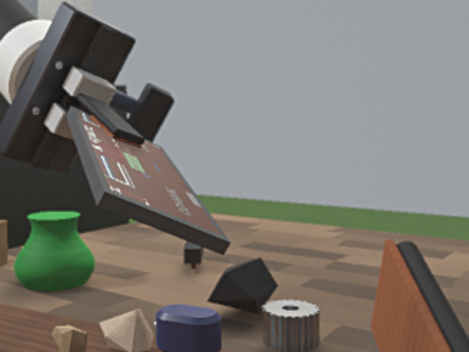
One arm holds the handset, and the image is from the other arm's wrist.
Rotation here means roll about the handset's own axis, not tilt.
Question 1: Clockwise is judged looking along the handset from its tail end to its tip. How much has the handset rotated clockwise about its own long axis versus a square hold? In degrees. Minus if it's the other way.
0

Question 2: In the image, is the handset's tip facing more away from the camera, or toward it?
toward
